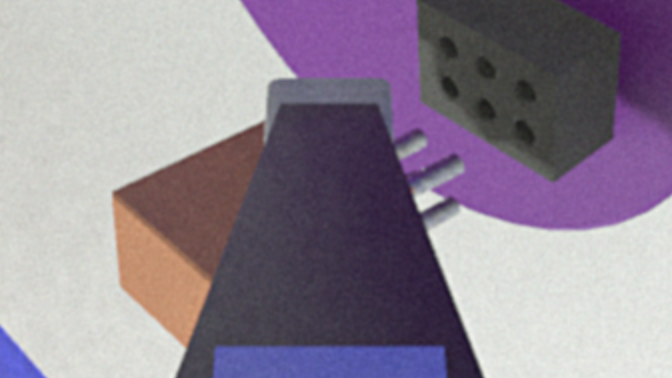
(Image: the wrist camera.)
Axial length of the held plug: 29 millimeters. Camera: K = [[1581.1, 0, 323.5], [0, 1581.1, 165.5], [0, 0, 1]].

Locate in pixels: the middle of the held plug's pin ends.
(418, 158)

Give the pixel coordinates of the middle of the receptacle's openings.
(484, 90)

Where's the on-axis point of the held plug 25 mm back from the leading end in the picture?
(207, 267)

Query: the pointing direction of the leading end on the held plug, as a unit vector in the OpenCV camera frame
[0.77, -0.38, 0.51]

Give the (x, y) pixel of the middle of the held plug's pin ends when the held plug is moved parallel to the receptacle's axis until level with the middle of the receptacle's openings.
(490, 109)

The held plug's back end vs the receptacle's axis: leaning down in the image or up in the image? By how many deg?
Up, 6 degrees

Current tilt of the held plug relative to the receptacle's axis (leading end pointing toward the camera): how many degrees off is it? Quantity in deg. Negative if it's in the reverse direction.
-3

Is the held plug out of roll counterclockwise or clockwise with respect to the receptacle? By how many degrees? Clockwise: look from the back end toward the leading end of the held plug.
0 degrees

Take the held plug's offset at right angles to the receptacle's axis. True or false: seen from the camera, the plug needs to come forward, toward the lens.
True

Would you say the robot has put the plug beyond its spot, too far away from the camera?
Yes

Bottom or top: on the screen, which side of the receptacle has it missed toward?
bottom

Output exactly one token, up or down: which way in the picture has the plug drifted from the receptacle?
down
